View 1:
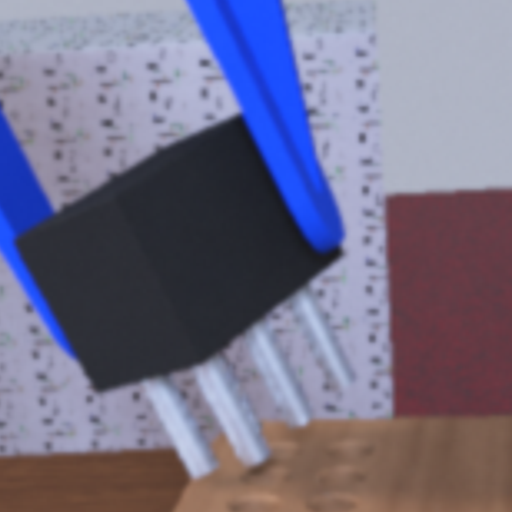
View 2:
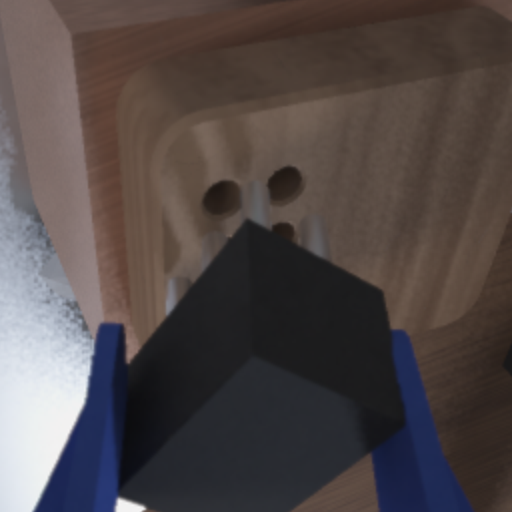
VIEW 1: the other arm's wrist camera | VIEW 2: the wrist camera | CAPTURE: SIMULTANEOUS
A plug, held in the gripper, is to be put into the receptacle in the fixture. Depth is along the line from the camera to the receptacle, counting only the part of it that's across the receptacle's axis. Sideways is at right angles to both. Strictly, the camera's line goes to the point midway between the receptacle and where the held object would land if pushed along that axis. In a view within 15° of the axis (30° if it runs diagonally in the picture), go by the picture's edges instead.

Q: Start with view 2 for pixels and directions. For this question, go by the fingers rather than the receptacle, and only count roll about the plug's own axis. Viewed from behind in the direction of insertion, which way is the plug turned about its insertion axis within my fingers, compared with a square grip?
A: Clockwise
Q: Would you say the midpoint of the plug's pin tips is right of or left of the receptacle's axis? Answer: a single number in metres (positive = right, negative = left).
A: -0.0020
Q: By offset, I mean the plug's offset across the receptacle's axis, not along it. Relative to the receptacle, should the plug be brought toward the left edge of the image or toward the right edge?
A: It should be brought toward the right edge.
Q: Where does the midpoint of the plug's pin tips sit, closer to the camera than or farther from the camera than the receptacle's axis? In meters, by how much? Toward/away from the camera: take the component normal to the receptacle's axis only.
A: 0.0059 m closer
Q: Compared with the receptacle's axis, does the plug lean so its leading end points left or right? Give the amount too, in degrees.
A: 20° right
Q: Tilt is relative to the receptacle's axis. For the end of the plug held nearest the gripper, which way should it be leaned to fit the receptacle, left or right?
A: right
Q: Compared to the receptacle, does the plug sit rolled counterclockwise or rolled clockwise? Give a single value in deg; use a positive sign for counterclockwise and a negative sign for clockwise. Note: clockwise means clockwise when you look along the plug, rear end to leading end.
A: -31
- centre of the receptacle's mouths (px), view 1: (304, 475)
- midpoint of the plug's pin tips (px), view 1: (275, 426)
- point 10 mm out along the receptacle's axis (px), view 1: (300, 414)
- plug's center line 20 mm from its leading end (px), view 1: (217, 313)
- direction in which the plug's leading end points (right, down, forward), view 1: [0.44, 0.82, 0.36]
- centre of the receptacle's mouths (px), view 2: (250, 247)
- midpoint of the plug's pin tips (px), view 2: (244, 256)
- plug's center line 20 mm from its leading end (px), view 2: (246, 338)
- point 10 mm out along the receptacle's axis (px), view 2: (273, 279)
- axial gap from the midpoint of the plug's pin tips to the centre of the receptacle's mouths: 0.0068 m
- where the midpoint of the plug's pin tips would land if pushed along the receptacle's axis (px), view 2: (229, 234)
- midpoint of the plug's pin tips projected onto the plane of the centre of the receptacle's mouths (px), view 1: (278, 466)
